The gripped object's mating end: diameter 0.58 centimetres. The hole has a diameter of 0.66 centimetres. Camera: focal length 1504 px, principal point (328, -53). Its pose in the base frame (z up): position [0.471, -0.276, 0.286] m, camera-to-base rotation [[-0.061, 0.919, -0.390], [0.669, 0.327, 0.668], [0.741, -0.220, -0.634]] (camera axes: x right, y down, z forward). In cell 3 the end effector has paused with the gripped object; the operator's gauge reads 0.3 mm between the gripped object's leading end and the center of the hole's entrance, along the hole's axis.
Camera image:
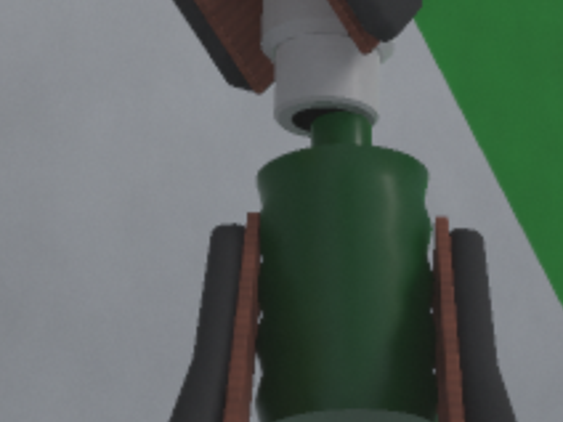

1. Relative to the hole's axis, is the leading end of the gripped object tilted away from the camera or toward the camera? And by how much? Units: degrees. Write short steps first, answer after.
If it were straight, the gripped object would be seen about 67° from end-on
It's seen about 65° from end-on
Its tail end leans 67 - 65 = 2° toward the camera, so its leading end points away from the camera
So: Away, 2 degrees
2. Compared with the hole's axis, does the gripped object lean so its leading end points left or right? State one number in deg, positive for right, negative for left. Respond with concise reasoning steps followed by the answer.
Leading end at (340, 124)
20 mm back along its center line: (346, 329)
If it were straight, that would be at (336, 332)
The difference has a component of 9.8 px right
At about 11.25 px/mm, that's 9.8 / 11.25 = 0.9 mm
Its tail end leans asin(0.9 / 20) = 3° that way, so its leading end points left
So: -3
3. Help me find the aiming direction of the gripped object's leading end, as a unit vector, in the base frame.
[-0.98, 0.06, -0.17]
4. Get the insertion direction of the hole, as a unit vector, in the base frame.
[-0.99, 0.06, -0.10]
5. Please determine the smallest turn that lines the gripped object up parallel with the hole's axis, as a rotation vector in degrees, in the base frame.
[0, 4, 0]
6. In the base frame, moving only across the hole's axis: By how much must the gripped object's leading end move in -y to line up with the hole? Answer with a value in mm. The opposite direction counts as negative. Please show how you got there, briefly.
Move right ≈ -1.5 mm, along [-0.04, 0.67, 0.74]
Move away from the camera ≈ 0.0 mm, along [0.11, 0.74, -0.67]
y: -1.5 × 0.67 + 0.0 × 0.74 = -1.0 mm
So: 1.0
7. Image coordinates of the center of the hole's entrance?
(325, 120)
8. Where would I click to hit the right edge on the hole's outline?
(360, 121)
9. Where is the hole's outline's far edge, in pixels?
(325, 133)
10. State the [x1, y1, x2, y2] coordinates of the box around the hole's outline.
[291, 107, 360, 133]
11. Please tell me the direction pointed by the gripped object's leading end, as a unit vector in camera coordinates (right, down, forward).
[-0.02, -0.85, 0.53]
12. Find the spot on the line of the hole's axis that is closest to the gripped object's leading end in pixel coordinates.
(325, 123)
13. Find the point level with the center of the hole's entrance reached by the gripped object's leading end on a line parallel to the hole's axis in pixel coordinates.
(340, 121)
